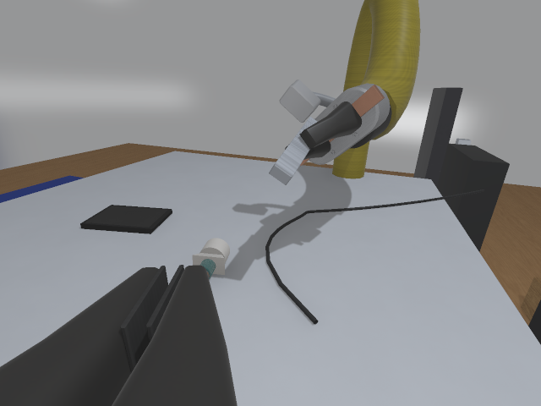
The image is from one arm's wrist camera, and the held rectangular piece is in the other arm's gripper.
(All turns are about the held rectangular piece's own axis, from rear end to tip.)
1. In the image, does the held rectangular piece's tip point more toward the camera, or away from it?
toward
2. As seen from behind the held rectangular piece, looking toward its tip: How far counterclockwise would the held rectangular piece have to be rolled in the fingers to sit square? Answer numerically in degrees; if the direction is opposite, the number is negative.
11
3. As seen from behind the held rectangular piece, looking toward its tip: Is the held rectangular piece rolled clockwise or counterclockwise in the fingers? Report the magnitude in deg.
clockwise, 11 degrees
